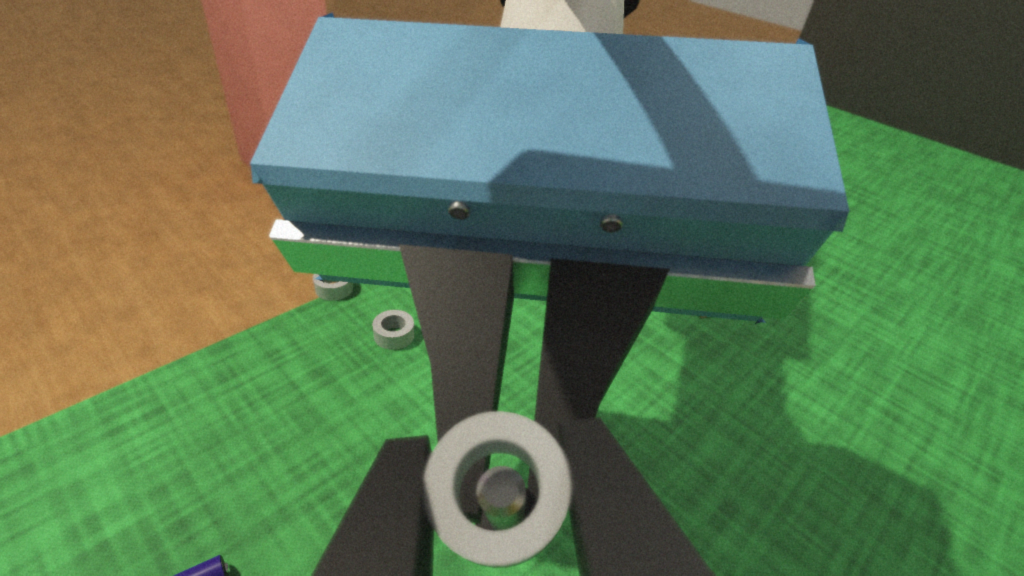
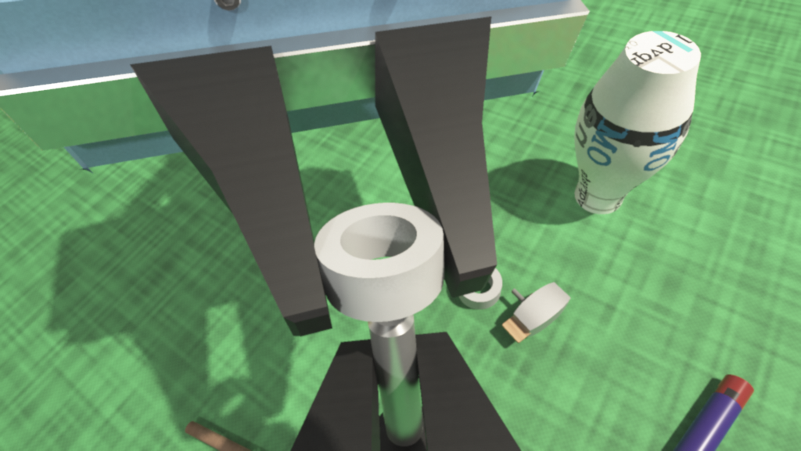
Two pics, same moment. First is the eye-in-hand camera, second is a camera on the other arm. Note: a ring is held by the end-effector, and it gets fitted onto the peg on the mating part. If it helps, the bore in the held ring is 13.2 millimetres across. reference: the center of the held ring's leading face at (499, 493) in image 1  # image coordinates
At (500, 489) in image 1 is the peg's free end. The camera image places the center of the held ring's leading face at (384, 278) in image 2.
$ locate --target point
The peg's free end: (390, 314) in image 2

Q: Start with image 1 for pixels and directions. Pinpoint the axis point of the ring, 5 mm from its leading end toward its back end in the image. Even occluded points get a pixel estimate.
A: (498, 488)

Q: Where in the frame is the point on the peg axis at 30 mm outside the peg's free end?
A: (490, 451)

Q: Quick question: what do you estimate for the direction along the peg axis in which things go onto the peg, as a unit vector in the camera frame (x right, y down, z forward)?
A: [0.03, 0.47, 0.88]

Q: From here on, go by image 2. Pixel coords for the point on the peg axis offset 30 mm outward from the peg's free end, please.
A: (371, 171)

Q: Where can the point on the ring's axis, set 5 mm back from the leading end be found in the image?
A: (381, 257)

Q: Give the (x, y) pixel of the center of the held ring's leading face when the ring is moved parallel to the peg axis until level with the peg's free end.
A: (388, 307)

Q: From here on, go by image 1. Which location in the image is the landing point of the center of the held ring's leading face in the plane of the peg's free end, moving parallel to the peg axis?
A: (501, 500)

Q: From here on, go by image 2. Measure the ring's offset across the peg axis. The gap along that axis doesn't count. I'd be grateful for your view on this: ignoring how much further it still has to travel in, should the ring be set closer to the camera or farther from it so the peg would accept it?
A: closer

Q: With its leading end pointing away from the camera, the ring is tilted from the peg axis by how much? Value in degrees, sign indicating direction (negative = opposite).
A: 0

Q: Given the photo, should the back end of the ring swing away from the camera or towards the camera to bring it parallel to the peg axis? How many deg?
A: 0 degrees

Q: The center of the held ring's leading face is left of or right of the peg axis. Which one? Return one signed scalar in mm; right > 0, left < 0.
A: -0.2

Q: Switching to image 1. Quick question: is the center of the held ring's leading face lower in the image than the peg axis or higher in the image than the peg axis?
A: lower
